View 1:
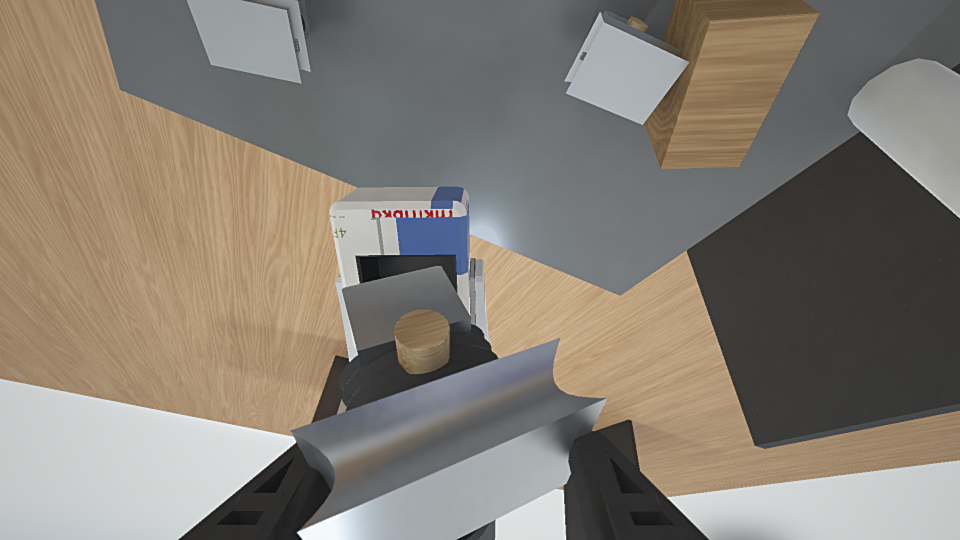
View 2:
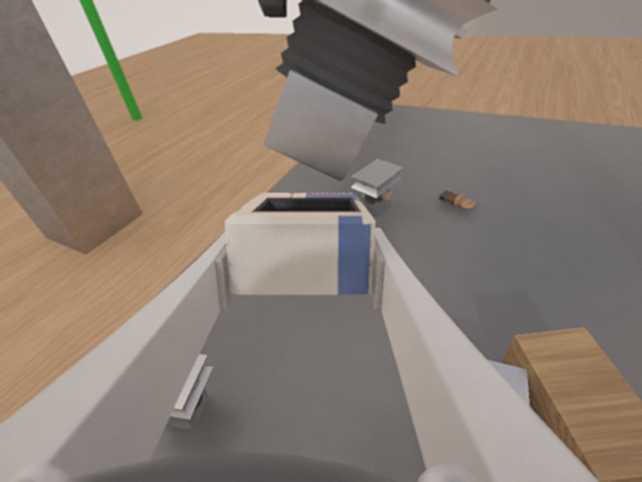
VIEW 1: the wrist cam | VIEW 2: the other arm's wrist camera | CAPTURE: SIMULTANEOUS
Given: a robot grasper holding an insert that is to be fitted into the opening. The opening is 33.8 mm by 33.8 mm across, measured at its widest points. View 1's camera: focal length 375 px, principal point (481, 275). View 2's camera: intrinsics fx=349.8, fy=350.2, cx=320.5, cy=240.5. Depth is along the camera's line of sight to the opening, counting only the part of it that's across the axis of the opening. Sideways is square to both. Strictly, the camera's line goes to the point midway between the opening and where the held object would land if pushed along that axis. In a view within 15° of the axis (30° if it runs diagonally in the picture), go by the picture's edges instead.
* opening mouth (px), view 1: (410, 299)
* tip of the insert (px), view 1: (397, 309)
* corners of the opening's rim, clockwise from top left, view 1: (358, 257), (453, 257), (456, 337), (370, 337)
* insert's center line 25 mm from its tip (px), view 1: (420, 369)
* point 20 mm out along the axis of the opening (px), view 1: (399, 328)
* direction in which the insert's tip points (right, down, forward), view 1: [-0.41, -0.60, 0.68]
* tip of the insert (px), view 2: (307, 152)
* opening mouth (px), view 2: (308, 203)
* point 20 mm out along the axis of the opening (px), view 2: (307, 148)
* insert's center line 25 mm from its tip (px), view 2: (336, 87)
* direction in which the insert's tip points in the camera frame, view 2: [-0.41, 0.78, 0.47]
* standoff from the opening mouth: 18.3 mm
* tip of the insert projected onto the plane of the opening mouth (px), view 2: (307, 201)
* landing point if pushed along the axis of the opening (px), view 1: (407, 284)

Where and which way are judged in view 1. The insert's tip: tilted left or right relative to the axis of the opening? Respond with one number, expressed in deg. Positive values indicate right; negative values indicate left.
-29.0

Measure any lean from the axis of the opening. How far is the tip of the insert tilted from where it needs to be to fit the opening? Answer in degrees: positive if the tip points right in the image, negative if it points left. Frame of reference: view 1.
-29.0°

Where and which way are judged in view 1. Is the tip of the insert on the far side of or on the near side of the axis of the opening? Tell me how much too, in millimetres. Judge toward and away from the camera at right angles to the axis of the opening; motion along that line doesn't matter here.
5.6 mm to the near side

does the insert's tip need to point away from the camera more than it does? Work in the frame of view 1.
yes

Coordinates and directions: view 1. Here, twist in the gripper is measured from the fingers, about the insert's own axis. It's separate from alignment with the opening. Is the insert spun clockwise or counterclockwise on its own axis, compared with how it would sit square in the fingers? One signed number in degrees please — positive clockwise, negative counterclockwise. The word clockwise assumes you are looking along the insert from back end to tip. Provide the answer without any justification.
+3.6

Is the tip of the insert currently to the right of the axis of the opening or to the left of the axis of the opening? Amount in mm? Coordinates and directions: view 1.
2.9 mm left

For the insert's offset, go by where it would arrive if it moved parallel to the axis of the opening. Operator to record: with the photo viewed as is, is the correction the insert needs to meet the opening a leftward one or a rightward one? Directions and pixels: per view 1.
Rightward

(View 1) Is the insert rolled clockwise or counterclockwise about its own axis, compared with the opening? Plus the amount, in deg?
0.3 degrees clockwise

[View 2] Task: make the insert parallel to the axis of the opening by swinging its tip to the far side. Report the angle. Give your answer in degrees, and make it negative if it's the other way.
-17.6
